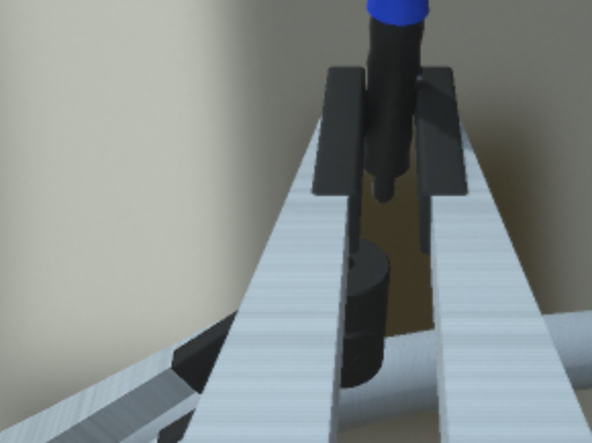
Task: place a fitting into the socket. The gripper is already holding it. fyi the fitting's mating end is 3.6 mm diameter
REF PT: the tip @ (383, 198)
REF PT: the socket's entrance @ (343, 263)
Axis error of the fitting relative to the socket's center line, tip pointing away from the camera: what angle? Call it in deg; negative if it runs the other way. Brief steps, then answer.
If it were straight, the fitting would be seen about 55° from end-on
It's seen about 45° from end-on
Its tail end leans 55 - 45 = 10° towards the camera, so its tip points away from the camera
Final answer: 10

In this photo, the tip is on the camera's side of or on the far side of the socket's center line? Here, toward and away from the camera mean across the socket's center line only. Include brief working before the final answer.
Tip at (383, 198), socket at (343, 263)
Gap along the axis ≈ 21.5 mm
Pushed straight in, it lands at (376, 299)
Its miss has a component of 35.0 px towards the camera
Scale that way ≈ 3.67 px/mm
Offset = 35.0 / 3.67 = 9.5 mm
Final answer: Camera's side

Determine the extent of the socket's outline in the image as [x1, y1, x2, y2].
[332, 256, 354, 270]

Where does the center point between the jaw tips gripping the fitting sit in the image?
(390, 92)

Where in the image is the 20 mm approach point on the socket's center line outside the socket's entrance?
(347, 171)

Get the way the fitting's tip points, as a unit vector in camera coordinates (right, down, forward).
[-0.07, 0.78, 0.62]

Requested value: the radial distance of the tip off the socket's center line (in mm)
11.3
